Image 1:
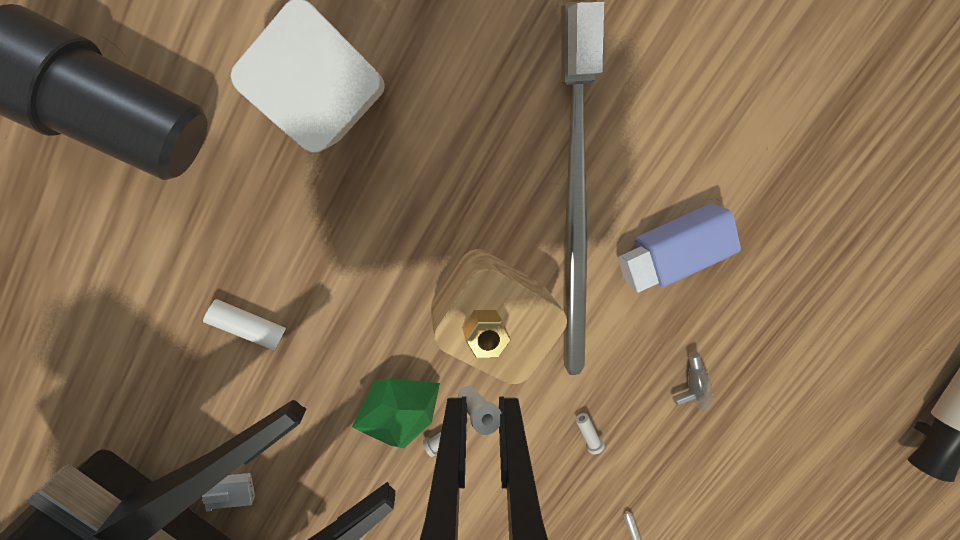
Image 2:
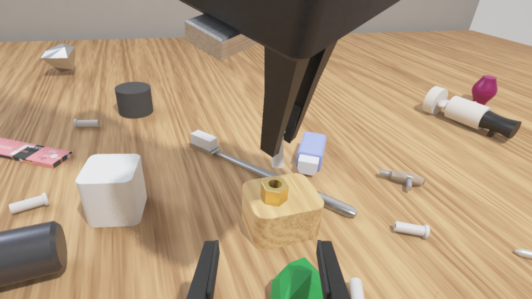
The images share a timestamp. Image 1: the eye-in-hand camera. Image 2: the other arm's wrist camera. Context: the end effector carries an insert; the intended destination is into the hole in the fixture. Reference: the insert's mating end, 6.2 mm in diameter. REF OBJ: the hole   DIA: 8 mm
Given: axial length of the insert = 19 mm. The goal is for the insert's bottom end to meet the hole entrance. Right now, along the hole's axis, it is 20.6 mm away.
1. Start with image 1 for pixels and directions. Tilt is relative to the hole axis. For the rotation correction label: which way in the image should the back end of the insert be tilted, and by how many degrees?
Left, 12°

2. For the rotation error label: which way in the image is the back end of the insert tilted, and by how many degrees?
Right, 12°

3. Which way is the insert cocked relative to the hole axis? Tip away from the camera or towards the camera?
away

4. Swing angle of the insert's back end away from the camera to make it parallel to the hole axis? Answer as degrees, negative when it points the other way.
12

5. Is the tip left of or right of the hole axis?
left

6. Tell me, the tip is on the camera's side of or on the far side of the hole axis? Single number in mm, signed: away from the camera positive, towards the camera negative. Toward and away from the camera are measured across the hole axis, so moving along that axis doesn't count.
4.7

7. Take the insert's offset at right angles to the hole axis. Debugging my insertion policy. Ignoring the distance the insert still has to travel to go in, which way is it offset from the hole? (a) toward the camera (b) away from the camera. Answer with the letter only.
b

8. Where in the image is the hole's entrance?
(488, 340)

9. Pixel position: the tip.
(467, 395)

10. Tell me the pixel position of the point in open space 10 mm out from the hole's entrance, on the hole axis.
(493, 355)

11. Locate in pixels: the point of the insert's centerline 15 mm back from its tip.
(482, 413)

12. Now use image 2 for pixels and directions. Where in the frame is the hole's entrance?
(275, 183)

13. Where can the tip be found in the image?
(278, 166)

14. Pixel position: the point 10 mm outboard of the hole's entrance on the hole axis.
(276, 169)

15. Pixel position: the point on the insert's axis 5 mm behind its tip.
(277, 156)

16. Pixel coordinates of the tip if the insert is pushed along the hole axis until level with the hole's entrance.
(274, 197)

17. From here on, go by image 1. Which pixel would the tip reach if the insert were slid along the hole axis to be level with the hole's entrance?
(460, 361)
